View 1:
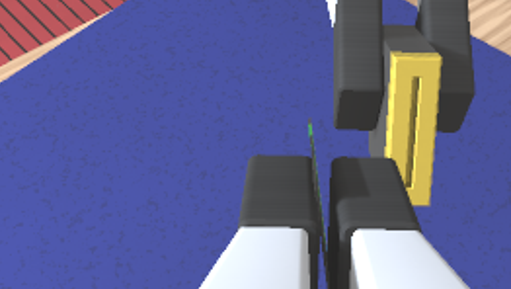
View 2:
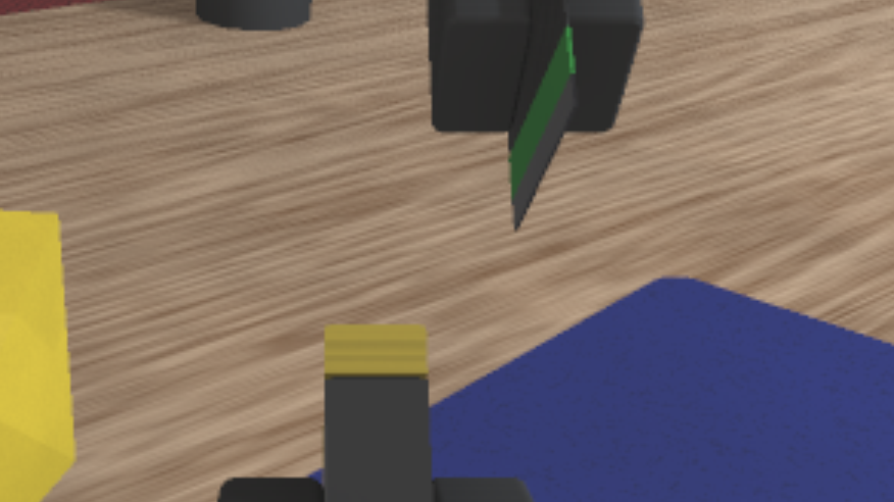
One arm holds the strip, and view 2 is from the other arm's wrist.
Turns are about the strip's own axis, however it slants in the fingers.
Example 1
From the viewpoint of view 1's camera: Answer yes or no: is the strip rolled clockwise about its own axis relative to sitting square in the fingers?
No
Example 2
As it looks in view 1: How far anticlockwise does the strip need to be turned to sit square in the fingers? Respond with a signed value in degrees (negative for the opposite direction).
-9
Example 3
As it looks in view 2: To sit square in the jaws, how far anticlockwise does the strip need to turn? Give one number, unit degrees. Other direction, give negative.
9
